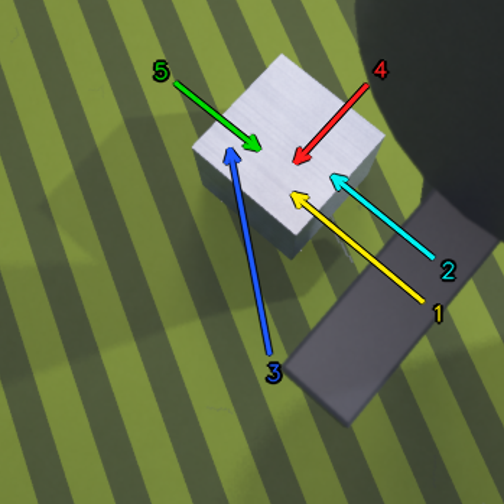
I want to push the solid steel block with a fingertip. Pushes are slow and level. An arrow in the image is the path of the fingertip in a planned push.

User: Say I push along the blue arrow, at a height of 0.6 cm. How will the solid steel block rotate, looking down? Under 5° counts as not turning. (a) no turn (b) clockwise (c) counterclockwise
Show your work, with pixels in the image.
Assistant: The push goes from (269, 353) to (230, 150).
In the image, it goes mostly up.
The center of mass is at (286, 162). Projected to the push's height, it's at (285, 174).
The push's line passes left of the center of mass.
Pushing up, left of the center of mass, turns it clockwise.
Answer: b
